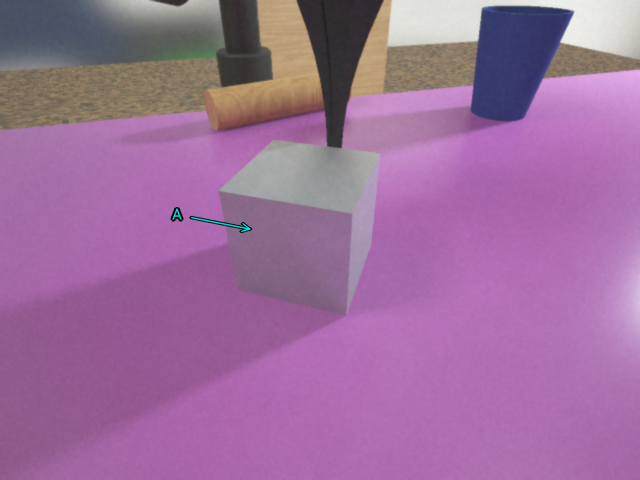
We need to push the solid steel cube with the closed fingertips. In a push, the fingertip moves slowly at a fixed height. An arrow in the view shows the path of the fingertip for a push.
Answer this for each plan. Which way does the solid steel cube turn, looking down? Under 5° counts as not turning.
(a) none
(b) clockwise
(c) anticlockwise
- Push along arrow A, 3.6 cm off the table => c
